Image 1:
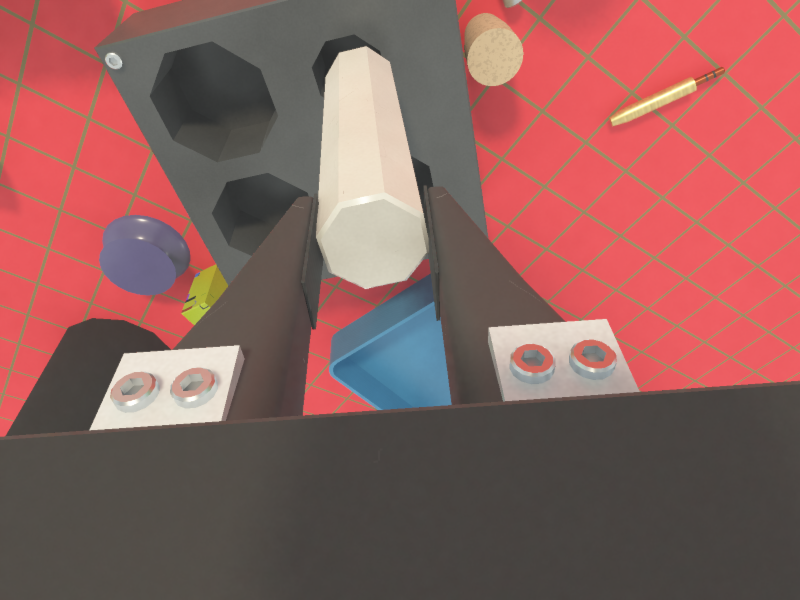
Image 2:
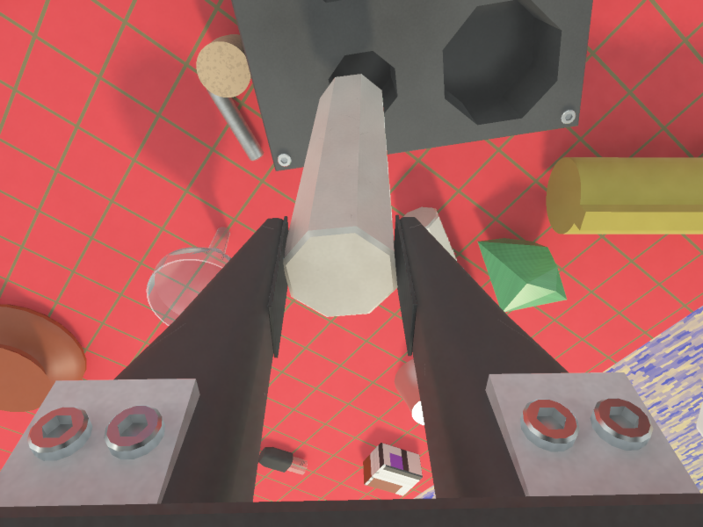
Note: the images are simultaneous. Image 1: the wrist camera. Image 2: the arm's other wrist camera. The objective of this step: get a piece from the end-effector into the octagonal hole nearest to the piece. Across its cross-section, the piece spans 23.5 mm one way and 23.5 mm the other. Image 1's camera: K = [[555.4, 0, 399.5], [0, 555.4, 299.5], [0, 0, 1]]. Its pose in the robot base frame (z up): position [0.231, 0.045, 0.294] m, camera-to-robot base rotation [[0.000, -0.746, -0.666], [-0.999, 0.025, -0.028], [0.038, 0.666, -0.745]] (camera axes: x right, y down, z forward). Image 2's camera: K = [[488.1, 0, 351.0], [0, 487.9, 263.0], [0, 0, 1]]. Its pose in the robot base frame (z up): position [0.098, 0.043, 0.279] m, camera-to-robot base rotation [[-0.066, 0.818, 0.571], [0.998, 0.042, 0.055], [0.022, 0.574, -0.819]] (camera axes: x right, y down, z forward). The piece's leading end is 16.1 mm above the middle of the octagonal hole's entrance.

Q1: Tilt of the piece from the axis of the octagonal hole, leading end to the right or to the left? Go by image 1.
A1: left

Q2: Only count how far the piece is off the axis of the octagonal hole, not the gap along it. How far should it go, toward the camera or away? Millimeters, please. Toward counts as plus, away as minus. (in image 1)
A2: -3.3 mm

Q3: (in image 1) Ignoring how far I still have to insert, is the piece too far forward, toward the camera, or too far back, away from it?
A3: It's too far forward.

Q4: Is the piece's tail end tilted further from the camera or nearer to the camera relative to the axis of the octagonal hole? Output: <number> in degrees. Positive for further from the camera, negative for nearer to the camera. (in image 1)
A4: -2

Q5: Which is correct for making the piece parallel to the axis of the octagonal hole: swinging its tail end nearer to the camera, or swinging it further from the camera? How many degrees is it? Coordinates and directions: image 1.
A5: 2 deg further
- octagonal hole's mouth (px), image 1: (349,73)
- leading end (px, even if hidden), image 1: (360,82)
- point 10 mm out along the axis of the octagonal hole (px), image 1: (348,83)
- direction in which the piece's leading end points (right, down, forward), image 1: [-0.08, -0.64, 0.77]
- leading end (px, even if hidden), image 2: (352,106)
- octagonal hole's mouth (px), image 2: (363,87)
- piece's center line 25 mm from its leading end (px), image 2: (350,131)
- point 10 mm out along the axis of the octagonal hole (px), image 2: (364,95)
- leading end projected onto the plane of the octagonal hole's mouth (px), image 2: (351,94)
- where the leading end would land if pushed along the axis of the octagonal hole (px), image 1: (361,66)

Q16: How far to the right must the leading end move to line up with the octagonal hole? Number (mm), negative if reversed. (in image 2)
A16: 5.1
